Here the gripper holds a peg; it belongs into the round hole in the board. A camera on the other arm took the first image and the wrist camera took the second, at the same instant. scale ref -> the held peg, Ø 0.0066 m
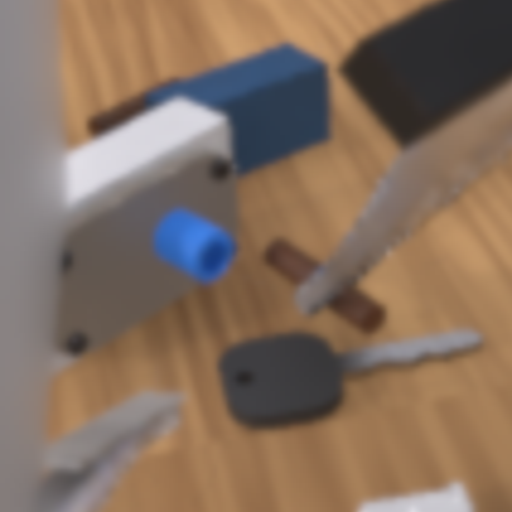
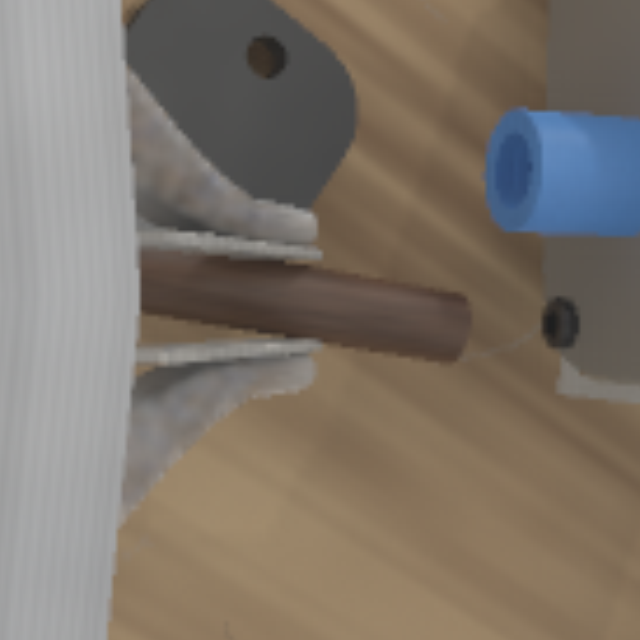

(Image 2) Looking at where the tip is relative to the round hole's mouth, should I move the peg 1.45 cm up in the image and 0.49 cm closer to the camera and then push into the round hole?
Not yet. Swing the peg's tail end 8 degrees down in the image, pivoting on its tip. Then make that move, and slide it straight in.
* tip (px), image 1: [276, 251]
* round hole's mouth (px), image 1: [214, 256]
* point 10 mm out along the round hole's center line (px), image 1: [249, 275]
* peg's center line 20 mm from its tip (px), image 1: [337, 294]
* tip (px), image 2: [453, 328]
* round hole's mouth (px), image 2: [512, 170]
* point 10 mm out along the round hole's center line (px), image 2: [411, 165]
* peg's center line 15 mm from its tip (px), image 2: [303, 302]
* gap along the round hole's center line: 0.29 cm
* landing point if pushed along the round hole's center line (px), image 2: [481, 329]
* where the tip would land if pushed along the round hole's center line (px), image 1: [266, 246]
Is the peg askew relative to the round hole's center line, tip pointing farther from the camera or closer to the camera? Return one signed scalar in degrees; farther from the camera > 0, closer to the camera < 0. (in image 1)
6
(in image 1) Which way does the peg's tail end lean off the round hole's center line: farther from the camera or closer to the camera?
closer
